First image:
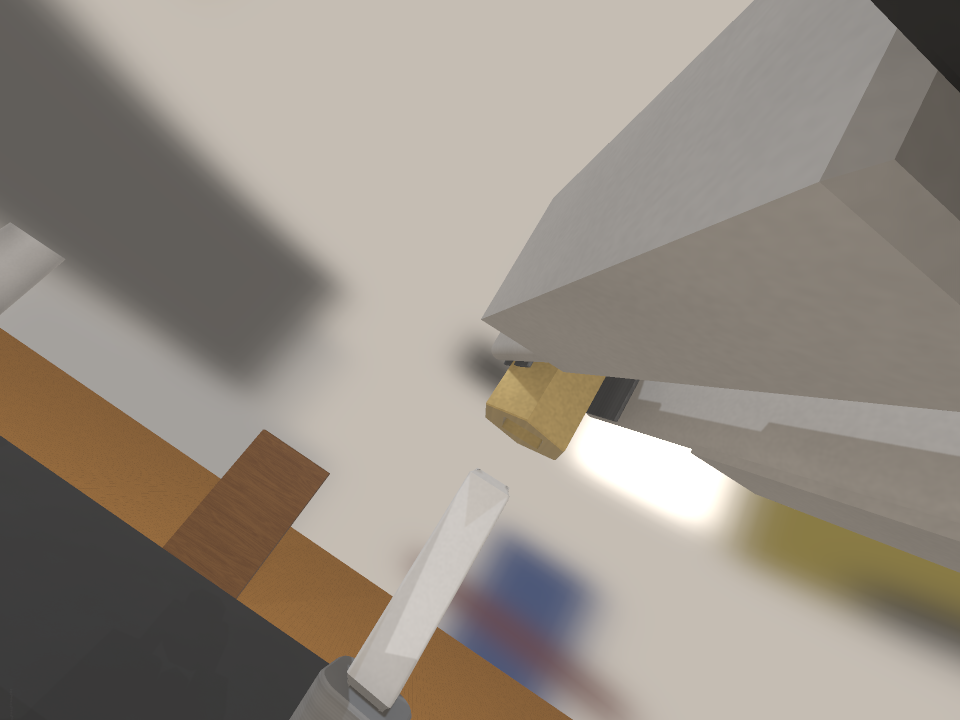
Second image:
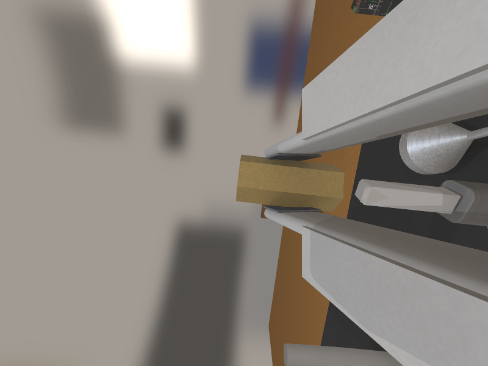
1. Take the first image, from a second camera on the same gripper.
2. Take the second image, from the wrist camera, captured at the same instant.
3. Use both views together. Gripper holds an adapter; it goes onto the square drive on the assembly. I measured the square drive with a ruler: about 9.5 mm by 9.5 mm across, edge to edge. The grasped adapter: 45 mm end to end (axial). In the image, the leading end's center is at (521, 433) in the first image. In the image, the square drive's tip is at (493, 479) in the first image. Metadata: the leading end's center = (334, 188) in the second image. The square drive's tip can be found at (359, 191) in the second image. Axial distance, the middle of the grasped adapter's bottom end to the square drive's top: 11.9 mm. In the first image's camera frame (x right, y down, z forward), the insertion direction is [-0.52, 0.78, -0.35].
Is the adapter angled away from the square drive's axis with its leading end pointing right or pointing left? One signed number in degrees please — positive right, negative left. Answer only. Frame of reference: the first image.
-1
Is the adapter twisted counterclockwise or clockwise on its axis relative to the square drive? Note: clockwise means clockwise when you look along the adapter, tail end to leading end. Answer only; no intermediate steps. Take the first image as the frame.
counterclockwise
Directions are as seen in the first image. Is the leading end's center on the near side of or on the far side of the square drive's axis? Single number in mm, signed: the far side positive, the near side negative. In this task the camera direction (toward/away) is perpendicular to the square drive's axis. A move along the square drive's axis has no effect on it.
0.1
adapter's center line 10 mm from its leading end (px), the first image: (542, 397)
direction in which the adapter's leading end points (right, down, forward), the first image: [-0.53, 0.77, -0.35]
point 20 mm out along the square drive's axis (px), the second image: (317, 187)
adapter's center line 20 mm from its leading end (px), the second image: (292, 183)
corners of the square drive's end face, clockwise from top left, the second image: (358, 180), (366, 187), (360, 202), (353, 194)
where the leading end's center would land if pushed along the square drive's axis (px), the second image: (359, 191)
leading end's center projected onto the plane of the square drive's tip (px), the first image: (493, 480)
